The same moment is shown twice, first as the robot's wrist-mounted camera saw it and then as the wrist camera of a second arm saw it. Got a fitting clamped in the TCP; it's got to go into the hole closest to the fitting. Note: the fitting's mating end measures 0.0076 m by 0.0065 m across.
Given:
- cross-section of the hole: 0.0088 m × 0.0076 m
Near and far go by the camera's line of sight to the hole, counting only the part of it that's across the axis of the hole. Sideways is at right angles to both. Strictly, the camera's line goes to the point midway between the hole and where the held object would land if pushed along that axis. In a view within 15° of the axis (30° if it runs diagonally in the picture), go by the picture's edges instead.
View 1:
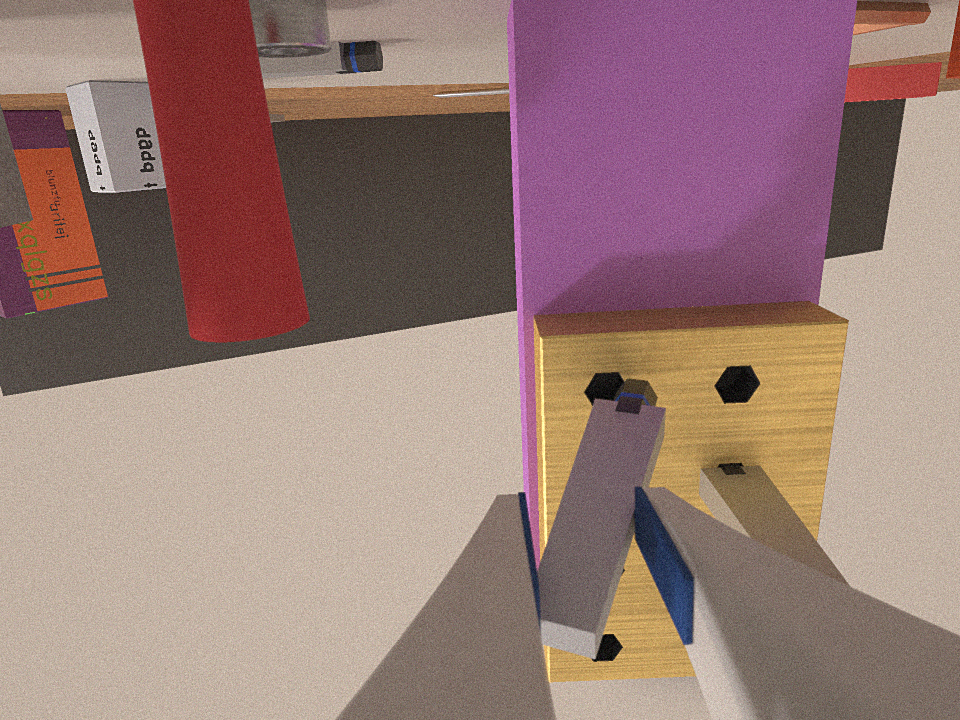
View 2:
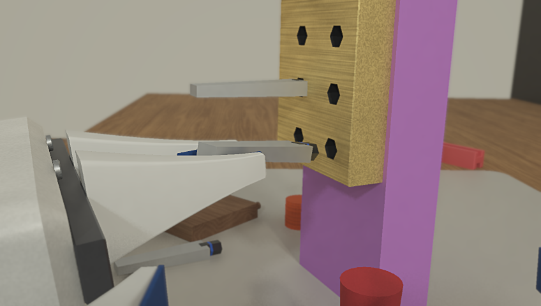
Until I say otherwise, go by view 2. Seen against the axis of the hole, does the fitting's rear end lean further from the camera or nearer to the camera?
nearer
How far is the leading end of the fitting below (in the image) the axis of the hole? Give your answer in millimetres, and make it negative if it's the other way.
0
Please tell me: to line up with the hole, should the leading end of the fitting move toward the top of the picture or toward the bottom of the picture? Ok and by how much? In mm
0 mm
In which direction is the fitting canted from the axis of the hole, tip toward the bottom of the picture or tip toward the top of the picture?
down
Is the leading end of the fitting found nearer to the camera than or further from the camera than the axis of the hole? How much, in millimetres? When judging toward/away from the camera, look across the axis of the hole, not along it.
5 mm further
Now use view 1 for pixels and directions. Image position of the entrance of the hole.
[606, 391]
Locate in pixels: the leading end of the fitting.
[637, 393]
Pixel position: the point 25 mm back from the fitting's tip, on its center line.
[610, 477]
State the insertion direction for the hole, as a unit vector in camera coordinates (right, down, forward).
[0.00, -0.33, 0.94]
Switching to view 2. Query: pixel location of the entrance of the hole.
[330, 148]
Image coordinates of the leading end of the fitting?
[311, 151]
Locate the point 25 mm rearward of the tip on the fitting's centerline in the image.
[269, 151]
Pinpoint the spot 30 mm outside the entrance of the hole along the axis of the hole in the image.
[260, 155]
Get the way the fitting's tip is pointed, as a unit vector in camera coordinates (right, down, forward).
[0.65, 0.00, 0.76]
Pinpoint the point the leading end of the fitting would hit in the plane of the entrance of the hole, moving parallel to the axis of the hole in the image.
[324, 150]
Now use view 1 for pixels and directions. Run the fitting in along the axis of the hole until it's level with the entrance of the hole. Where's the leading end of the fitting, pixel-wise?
[630, 382]
